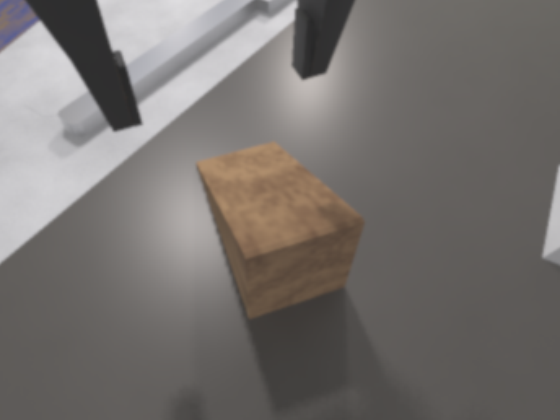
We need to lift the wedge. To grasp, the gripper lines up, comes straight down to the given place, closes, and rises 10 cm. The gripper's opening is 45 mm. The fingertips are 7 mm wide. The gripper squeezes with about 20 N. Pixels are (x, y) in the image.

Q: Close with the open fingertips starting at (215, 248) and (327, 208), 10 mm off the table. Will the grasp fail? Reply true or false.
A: false
